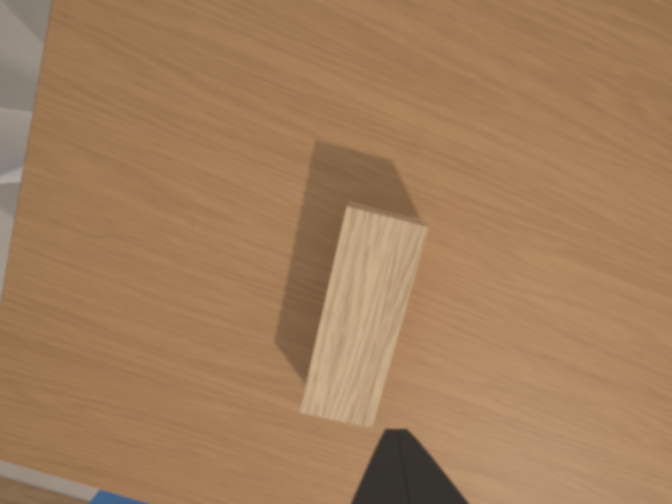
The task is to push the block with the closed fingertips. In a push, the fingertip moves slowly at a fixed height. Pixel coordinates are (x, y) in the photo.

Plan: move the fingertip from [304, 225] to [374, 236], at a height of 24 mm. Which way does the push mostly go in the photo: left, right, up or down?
right

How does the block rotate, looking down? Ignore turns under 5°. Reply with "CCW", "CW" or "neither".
CW
